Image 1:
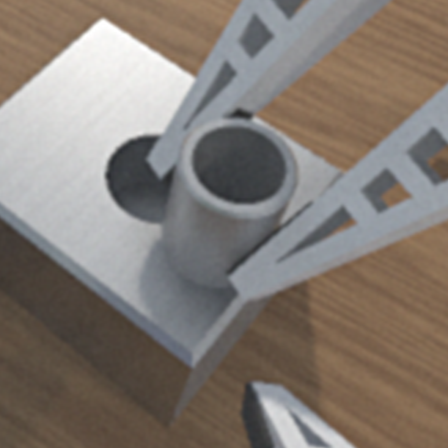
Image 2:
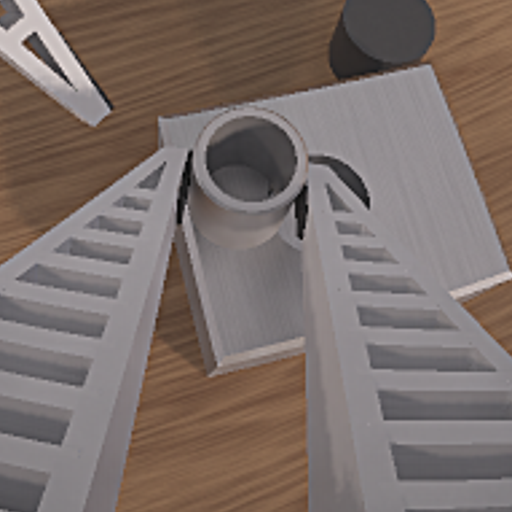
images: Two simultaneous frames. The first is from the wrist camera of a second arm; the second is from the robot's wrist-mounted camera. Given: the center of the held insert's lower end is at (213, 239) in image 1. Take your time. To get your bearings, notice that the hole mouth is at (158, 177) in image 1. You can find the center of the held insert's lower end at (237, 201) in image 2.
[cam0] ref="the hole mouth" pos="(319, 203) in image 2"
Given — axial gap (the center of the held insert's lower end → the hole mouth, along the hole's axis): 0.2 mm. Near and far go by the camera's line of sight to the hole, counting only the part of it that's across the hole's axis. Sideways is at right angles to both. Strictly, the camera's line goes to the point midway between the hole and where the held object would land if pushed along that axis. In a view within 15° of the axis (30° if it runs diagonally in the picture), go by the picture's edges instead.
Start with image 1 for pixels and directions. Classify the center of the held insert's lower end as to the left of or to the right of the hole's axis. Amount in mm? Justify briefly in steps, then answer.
Leading end at (213, 239), hole at (158, 177)
Gap along the axis ≈ 0.2 mm
Pushed straight in, it lands at (213, 239)
Its miss has a component of 68.6 px right
Scale that way ≈ 5.0 px/mm
Offset = 68.6 / 5.0 = 13.7 mm
Final answer: 13.7 mm right
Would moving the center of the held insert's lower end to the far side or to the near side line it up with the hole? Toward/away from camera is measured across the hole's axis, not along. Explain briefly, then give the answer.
Image 1: leading end at (213, 239), hole at (158, 177)
Image 2: leading end at (237, 201), hole at (319, 203)
Let g be the gap along the axis, d the offset away from image 1's camera, and s the offset to the right in image 1
s ≈ 13.7 mm
In image 1 it looks -9.7 mm out along the axis: 0.56 g + 0.83 d - 0.06 s = -9.7
In image 2 it looks -14.5 mm across the axis (right is positive): 0.95 d - 0.3 s = -14.5
Solving: g = 0.4 mm, d = -10.9 mm
Final answer: far side
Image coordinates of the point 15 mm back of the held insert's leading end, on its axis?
(226, 199)
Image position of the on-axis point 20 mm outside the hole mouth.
(170, 119)
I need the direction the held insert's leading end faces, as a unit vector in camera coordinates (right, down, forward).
[-0.02, 0.57, 0.82]
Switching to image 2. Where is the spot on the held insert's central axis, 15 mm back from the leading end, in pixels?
(244, 179)
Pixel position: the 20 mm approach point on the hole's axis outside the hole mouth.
(339, 172)
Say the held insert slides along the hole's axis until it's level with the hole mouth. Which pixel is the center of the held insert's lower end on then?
(237, 201)
